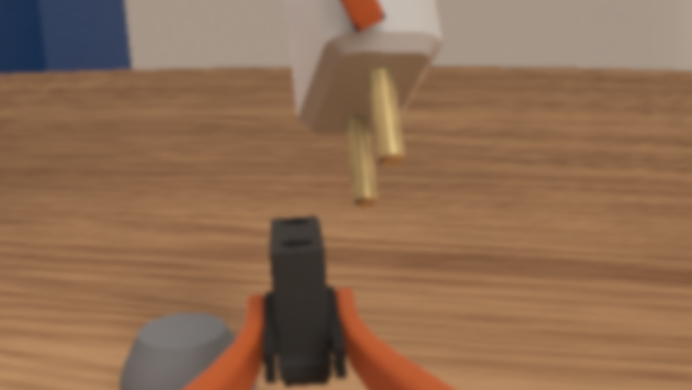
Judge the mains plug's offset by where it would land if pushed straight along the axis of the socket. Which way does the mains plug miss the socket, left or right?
right

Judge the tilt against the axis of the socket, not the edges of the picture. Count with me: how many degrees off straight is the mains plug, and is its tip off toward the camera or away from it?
31 degrees, toward the camera.

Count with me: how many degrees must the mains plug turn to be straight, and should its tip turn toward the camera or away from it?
31 degrees, away from the camera.

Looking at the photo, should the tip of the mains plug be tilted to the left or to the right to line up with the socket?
To the left.
